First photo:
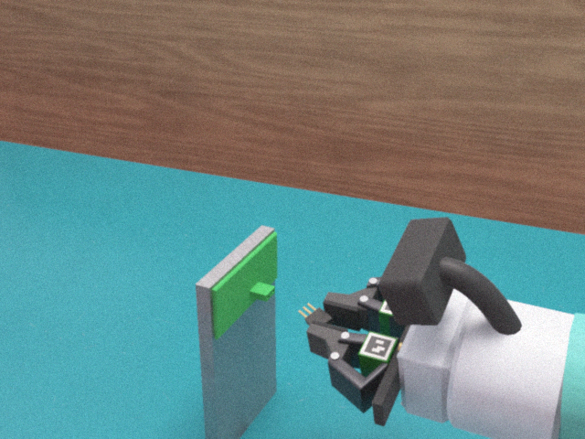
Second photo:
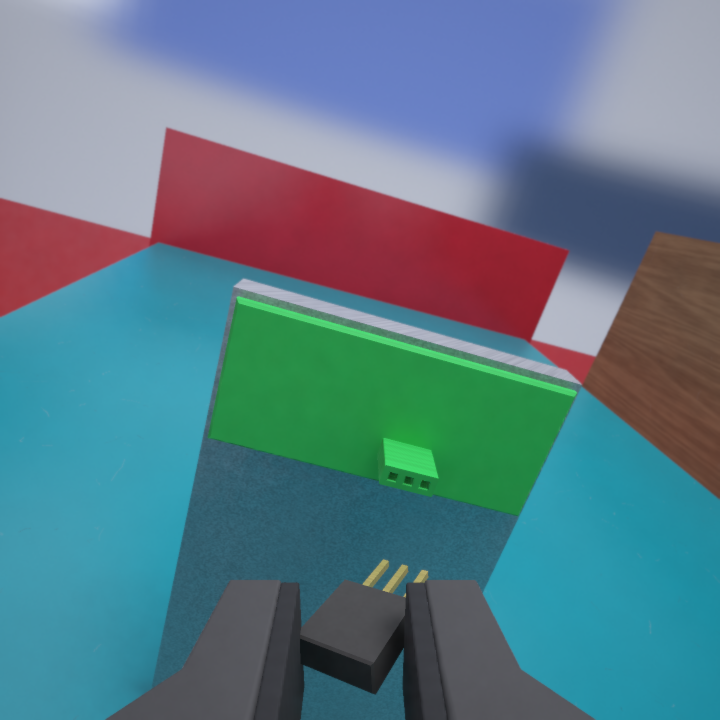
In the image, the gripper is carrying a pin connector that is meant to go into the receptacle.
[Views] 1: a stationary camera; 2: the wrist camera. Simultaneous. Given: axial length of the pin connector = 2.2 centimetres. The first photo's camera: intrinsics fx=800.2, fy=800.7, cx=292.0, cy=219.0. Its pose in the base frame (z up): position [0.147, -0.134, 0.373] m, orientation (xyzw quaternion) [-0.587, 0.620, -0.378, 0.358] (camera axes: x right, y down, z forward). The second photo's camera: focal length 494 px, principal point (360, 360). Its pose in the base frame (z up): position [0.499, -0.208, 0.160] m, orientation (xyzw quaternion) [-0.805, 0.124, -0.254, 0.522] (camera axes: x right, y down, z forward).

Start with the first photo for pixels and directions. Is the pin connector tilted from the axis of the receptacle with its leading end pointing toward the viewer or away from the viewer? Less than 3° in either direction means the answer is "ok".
Away

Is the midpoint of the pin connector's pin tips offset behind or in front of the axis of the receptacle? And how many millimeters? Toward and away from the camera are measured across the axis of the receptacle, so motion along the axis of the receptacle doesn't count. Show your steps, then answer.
The first photo: leading end at (303, 307), receptacle at (270, 294)
The second photo: leading end at (405, 568), receptacle at (408, 481)
Let g be the gap along the axis, d the offset away from the first photo's camera, and s the offset downward in the first photo
s ≈ 2.7 mm
In the first photo it looks 21.3 mm out along the axis: 0.92 g + 0.39 d = 21.3
In the second photo it looks 13.7 mm out along the axis: 0.56 g + 0.73 d + 0.39 s = 13.7
Solving: g = 23.4 mm, d = -0.6 mm
So: 0.6 mm in front

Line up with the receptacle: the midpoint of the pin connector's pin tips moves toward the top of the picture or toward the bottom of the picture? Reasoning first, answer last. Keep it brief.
Leading end at (303, 307), receptacle at (270, 294)
Gap along the axis ≈ 23.6 mm
Pushed straight in, it lands at (269, 298)
Its miss has a component of 4.5 px toward the bottom of the picture
Scale that way ≈ 1.63 px/mm
Offset = 4.5 / 1.63 = 2.8 mm
So: Up

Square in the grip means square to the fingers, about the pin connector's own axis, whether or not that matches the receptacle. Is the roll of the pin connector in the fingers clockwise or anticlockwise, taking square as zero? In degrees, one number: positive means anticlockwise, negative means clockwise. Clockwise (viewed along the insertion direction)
4

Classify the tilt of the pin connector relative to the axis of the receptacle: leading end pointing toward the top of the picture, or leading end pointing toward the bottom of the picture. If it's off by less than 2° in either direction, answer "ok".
Up

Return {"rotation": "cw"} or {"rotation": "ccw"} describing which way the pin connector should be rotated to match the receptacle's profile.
{"rotation": "cw"}

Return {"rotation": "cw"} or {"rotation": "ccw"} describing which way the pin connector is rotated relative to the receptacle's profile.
{"rotation": "ccw"}
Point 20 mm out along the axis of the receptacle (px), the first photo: (300, 301)
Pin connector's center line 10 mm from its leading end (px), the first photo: (313, 315)
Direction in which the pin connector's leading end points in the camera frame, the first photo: [-0.56, -0.40, 0.72]
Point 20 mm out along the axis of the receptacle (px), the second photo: (419, 547)
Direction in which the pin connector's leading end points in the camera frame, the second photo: [0.48, -0.18, 0.86]
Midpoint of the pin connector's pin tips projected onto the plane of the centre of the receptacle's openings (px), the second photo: (396, 485)
